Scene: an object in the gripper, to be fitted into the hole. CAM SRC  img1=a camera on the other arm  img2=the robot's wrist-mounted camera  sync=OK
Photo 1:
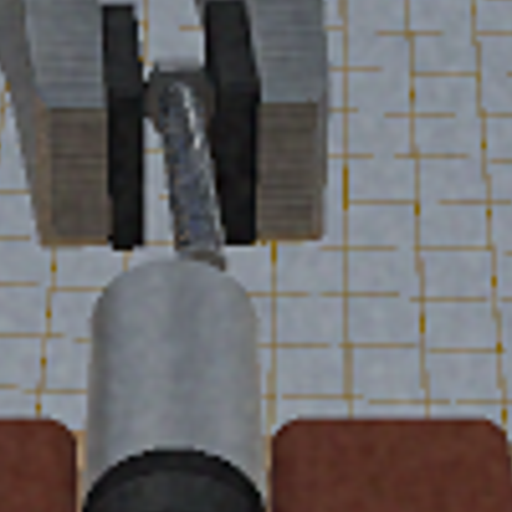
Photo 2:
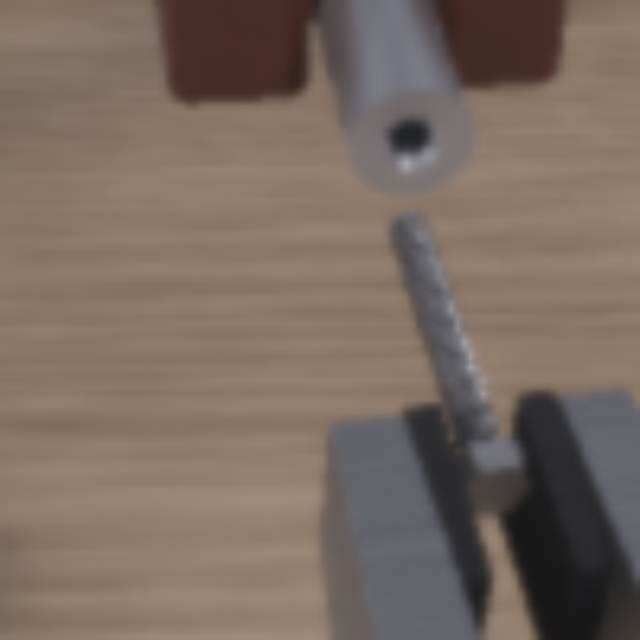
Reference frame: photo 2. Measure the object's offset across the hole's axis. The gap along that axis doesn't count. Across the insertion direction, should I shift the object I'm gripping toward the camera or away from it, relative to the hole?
I should shift it toward the camera.
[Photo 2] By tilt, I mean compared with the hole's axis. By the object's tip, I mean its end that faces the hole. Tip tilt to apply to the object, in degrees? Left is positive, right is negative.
-2°
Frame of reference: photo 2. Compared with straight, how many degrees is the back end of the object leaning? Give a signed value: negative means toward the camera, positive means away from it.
+5°
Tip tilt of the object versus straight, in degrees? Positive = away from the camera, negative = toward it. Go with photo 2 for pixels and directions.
-5°
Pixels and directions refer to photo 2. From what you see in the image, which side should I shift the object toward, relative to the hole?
The right
